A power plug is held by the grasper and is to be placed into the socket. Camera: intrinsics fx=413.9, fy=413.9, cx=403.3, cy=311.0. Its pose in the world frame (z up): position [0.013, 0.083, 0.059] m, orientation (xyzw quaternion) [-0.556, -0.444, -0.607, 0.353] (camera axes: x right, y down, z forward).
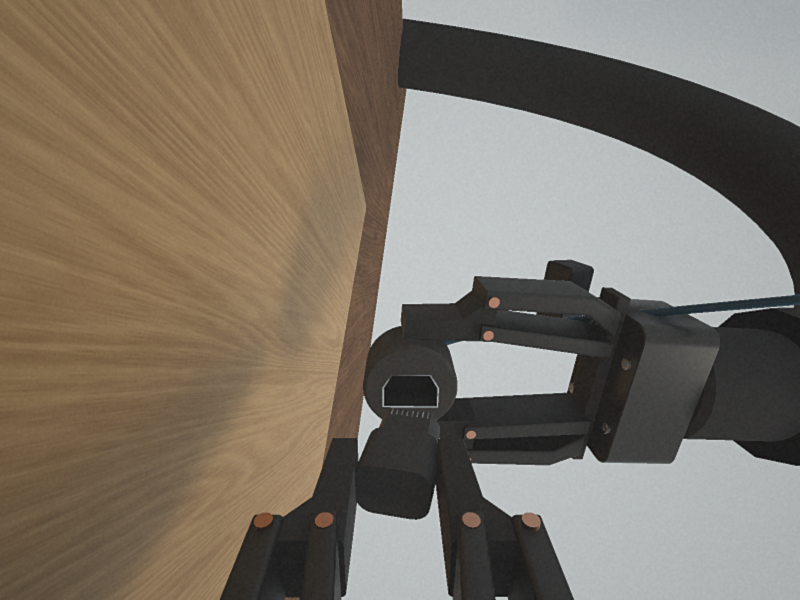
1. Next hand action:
Swing the power plug's tail end 11° right, pivoting on its tip. Shift the power plug 1 mm right and 2 mm to the near side. Then guide it straight in.
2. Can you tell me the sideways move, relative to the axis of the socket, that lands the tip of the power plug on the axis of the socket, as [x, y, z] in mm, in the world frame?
[-1.8, 0.0, 0.3]
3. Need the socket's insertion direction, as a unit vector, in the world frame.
[0.00, 1.00, -0.08]
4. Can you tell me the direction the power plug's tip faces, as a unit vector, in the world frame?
[-0.03, 0.99, 0.12]
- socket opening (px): (410, 391)
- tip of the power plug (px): (410, 425)
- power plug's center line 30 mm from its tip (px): (394, 483)
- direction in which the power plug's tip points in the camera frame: [0.19, -0.36, 0.91]
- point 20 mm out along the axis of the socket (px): (412, 419)
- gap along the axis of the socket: 22 mm
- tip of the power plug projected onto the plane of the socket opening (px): (409, 394)
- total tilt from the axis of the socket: 11°
